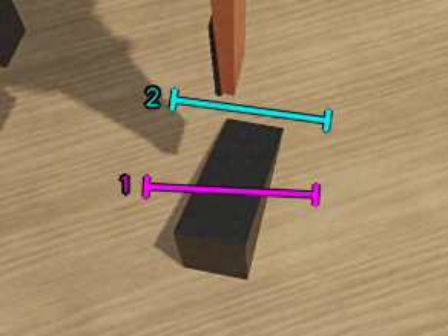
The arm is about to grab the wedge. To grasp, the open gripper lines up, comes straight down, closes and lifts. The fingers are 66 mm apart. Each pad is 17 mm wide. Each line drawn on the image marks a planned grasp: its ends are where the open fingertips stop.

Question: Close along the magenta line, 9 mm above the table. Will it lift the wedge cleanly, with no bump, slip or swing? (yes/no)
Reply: yes
